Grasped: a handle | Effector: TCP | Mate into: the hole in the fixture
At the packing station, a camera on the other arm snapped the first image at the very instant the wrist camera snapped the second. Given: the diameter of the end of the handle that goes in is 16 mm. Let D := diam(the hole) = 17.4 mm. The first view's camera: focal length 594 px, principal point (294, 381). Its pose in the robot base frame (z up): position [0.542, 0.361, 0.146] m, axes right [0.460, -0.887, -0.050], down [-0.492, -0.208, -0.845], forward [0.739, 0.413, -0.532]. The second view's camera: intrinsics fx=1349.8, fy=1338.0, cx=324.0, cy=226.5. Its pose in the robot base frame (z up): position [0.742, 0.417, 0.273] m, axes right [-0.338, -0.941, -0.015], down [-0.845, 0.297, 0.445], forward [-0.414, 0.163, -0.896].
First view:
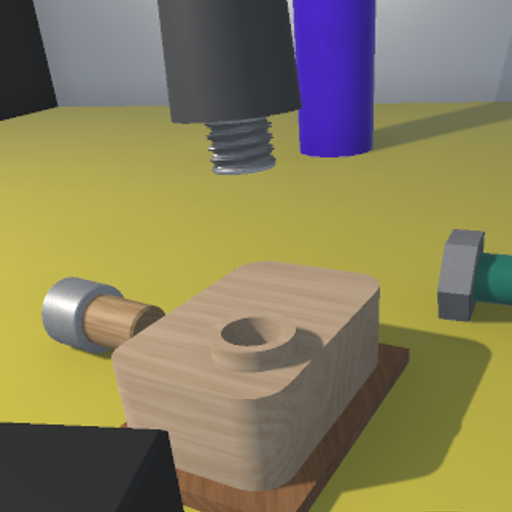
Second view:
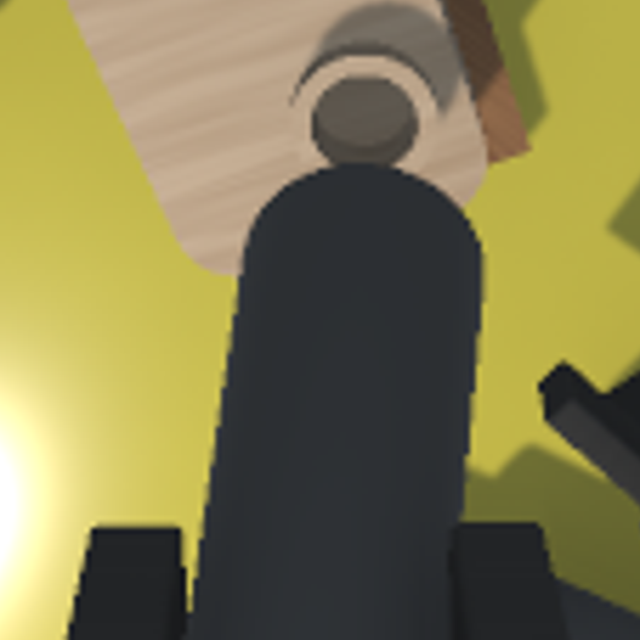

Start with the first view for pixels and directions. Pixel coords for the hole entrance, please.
(252, 330)
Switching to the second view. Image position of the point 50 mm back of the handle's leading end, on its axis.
(340, 454)
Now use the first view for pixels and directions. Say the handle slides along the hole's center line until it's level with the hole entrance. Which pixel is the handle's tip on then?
(258, 328)
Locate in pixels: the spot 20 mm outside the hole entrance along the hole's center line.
(245, 261)
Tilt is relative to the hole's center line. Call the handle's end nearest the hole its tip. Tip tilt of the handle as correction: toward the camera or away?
As correction, the tip should be tilted 3.2° away from the camera.
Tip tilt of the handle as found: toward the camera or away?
As found, the tip is tilted 3.2° toward the camera.
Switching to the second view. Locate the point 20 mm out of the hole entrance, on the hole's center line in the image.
(366, 175)
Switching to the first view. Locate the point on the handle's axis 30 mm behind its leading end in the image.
(225, 23)
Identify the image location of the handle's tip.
(244, 168)
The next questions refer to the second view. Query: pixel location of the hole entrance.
(364, 125)
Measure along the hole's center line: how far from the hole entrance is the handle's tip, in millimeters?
42.6 mm
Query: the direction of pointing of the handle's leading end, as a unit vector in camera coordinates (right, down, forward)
[0.08, -0.44, 0.89]
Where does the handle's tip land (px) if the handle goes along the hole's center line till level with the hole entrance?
(364, 112)
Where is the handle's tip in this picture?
(367, 230)
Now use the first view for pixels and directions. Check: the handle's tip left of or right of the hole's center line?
right
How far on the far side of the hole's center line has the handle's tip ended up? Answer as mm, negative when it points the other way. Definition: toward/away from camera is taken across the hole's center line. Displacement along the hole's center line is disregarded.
1.4
